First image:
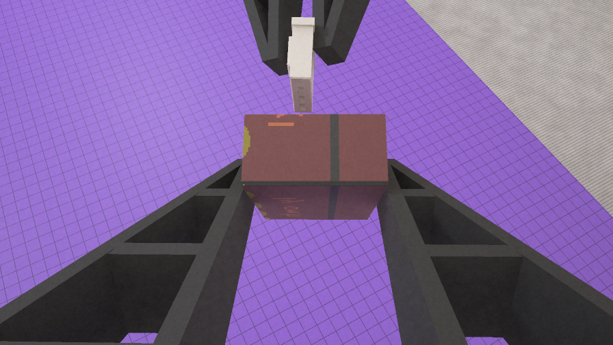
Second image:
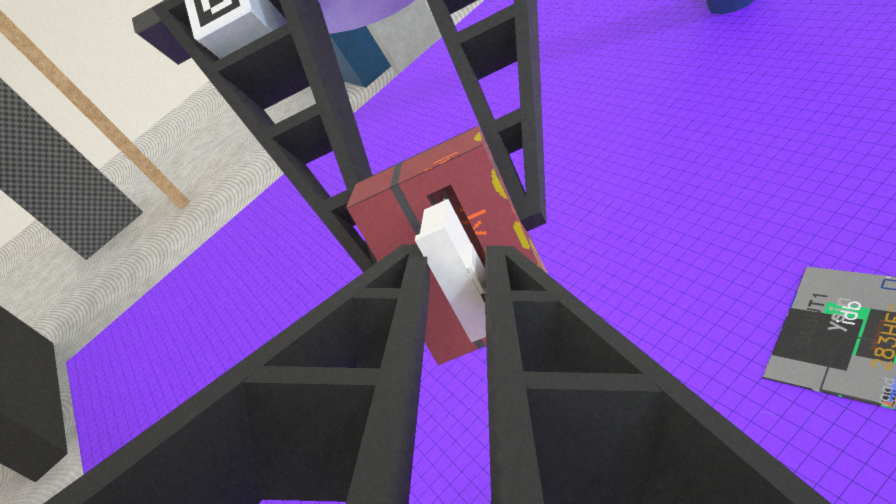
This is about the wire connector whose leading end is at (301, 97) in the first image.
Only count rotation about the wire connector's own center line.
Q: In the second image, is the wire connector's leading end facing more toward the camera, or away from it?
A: away
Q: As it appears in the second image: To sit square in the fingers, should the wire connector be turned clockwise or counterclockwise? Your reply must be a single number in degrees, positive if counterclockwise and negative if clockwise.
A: -26
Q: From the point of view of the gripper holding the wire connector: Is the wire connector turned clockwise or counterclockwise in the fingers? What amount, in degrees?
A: 26° counterclockwise
